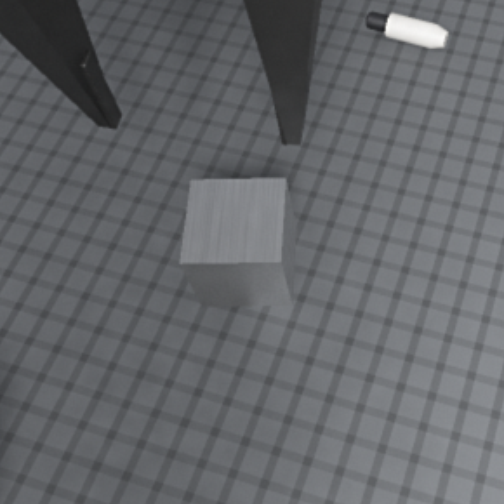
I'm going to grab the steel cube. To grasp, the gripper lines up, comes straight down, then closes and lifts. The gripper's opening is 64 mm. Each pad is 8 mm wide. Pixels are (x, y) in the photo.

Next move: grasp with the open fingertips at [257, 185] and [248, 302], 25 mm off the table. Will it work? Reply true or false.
true
